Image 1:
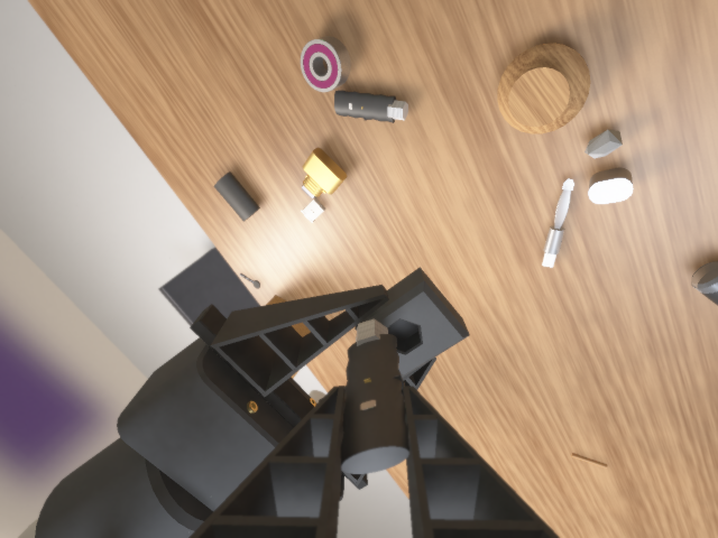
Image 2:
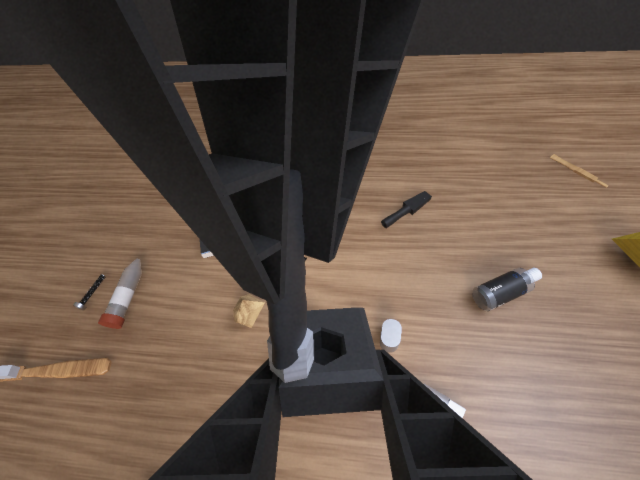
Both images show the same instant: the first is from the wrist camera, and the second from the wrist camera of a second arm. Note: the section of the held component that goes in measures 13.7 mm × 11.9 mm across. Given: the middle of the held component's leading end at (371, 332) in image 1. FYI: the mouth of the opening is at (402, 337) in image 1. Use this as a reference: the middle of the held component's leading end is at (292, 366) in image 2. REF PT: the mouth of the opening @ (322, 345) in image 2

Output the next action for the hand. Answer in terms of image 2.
Turn the held component 18.3 degrees anticlockwise, as seen from its back end. Move the held component 10 mm to the right and 8 mm further from the camera. Then slide it straight in.
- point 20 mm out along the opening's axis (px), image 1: (407, 368)
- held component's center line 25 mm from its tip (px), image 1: (372, 373)
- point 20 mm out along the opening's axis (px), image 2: (320, 296)
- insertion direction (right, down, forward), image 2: [0.03, 0.89, 0.45]
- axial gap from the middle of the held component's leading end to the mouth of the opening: 0 mm
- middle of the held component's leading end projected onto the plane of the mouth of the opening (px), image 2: (292, 366)
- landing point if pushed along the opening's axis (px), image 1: (371, 332)
